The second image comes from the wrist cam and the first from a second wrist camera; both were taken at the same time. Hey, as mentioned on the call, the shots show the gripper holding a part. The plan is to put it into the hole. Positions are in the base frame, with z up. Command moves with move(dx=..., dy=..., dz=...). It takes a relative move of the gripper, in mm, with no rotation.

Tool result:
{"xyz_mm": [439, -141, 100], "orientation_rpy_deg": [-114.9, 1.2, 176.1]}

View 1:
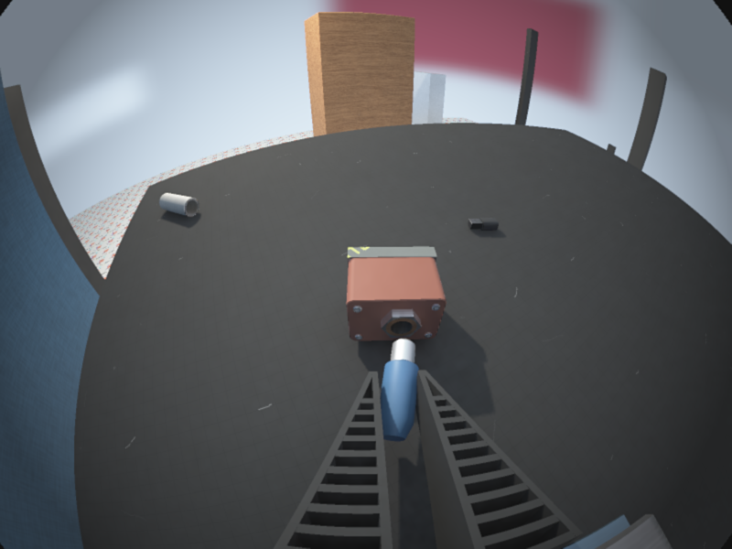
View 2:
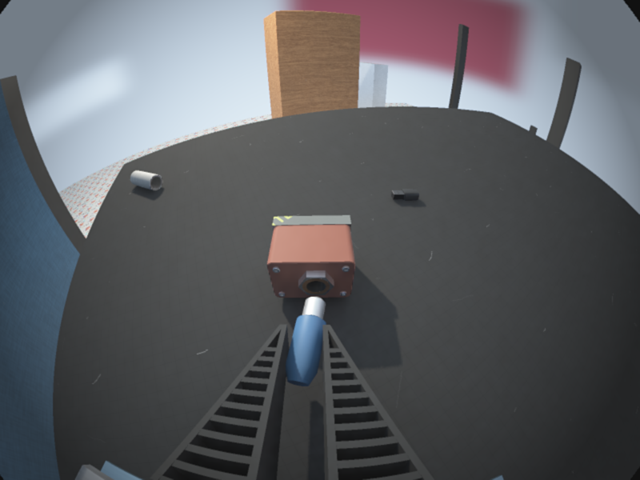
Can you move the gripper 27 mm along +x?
move(dx=27, dy=0, dz=0)
